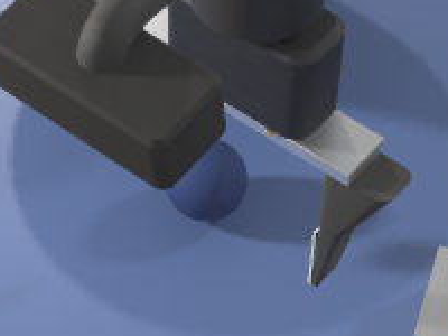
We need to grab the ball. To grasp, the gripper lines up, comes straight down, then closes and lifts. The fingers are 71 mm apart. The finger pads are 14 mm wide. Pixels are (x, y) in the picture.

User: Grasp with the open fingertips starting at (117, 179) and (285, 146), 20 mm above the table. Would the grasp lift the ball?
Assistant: Yes.
